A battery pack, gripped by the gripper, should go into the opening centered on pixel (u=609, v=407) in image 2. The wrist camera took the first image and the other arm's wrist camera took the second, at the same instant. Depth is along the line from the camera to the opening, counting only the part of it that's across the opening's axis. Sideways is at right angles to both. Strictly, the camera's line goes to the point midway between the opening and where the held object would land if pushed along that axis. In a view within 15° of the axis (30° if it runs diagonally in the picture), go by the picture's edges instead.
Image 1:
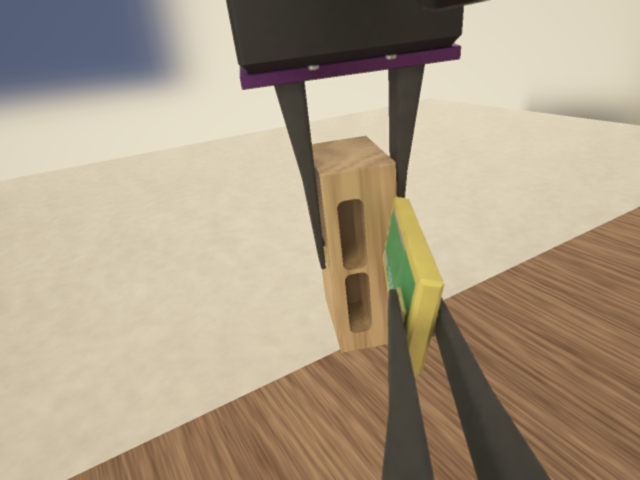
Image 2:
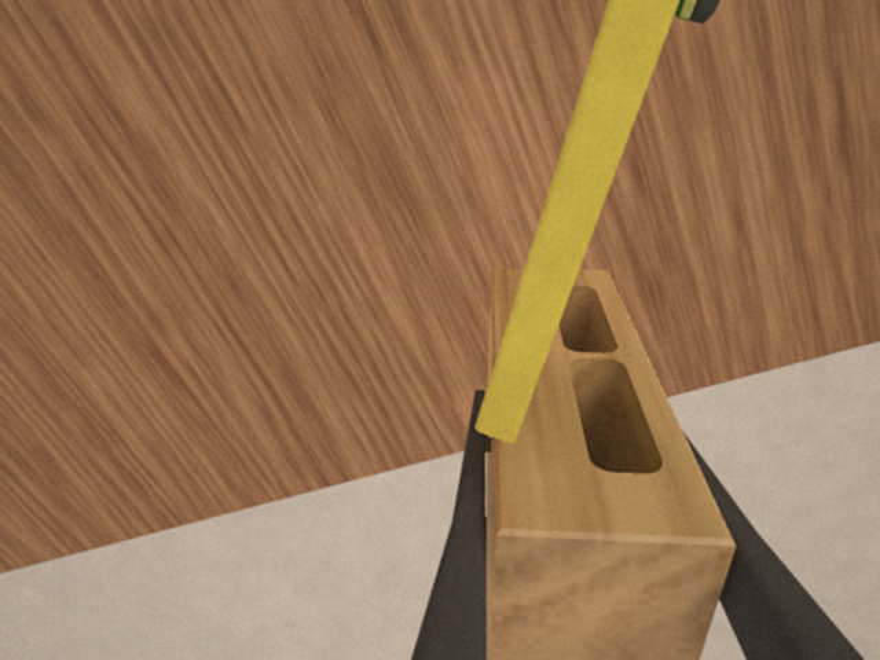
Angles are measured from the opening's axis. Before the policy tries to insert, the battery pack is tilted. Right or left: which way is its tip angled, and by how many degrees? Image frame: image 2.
Left, 13 degrees
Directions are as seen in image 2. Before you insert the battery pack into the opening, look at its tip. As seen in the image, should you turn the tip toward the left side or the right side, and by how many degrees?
The right side, 13 degrees
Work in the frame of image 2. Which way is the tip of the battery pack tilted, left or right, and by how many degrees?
Left, 13 degrees
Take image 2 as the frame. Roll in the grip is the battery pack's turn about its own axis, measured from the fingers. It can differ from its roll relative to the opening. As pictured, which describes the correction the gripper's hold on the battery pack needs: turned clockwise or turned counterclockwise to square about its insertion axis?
It needs to be turned counterclockwise.
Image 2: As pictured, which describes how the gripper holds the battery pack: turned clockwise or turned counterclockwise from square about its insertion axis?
It's held turned clockwise from square.
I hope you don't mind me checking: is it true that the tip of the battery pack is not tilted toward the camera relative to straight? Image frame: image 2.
Yes
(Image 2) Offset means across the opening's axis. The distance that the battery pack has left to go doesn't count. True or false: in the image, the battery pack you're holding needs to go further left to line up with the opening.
False
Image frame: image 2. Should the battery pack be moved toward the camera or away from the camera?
away from the camera
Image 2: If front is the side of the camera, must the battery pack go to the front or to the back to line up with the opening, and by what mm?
To the back, 6.1 mm.
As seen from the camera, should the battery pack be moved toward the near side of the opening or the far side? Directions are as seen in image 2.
far
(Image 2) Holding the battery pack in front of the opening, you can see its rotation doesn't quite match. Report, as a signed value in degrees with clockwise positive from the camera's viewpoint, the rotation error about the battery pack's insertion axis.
+13 degrees
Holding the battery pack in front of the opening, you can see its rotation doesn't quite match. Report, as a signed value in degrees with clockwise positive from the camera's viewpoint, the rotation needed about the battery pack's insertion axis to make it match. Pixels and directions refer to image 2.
-13 degrees
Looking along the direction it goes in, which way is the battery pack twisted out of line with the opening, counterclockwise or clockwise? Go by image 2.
It's twisted 13° clockwise out of line.
